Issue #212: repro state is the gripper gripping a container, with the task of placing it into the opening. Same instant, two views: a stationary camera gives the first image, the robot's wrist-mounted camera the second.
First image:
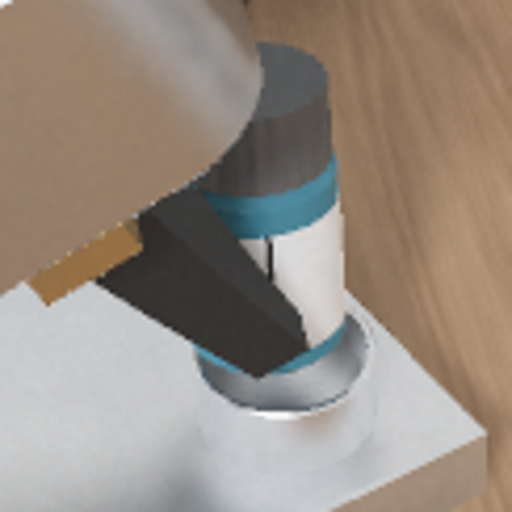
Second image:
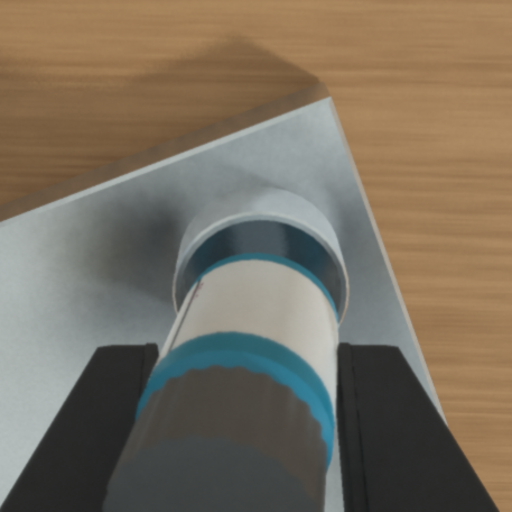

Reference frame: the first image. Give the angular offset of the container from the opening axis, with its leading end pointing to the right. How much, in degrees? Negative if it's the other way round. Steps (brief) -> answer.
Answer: Leading end at (268, 336)
30 mm back along its center line: (255, 157)
If it were straight, that would be at (260, 174)
The difference has a component of 5.0 px to the left
At about 7.28 px/mm, that's 5.0 / 7.28 = 0.7 mm
Its back end leans asin(0.7 / 30) = 1° that way, so its leading end points to the right
Final answer: 1
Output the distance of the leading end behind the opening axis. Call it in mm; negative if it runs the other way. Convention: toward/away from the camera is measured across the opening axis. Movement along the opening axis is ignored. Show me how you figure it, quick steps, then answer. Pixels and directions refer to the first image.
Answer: The first image: leading end at (268, 336), opening at (284, 349)
The second image: leading end at (261, 318), opening at (260, 295)
Let g be the gap along the axis, d the offset away from the first image's camera, and s the offset to the right in the first image
s ≈ -2.3 mm
In the first image it looks 1.8 mm out along the axis: 0.73 g + 0.69 d = 1.8
In the second image it looks -0.1 mm across the axis (right is positive): -0.98 d + 0.2 s = -0.1
Solving: g = 2.8 mm, d = -0.4 mm
Final answer: -0.4
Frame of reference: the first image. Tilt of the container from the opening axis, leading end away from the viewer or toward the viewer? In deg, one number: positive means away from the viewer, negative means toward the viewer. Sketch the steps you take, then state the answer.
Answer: Leading end at (268, 336)
30 mm back along its center line: (255, 157)
If it were straight, that would be at (260, 174)
The difference has a component of 18.1 px away from the viewer
At about 4.65 px/mm, that's 18.1 / 4.65 = 3.9 mm
Its back end leans asin(3.9 / 30) = 7° that way, so its leading end points toward the viewer
Final answer: -7
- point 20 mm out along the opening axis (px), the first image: (280, 243)
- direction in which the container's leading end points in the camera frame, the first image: [0.07, 0.90, 0.43]
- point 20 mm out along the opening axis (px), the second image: (263, 367)
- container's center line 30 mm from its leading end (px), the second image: (230, 447)
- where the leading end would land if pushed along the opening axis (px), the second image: (260, 308)
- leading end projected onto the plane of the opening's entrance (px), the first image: (268, 351)
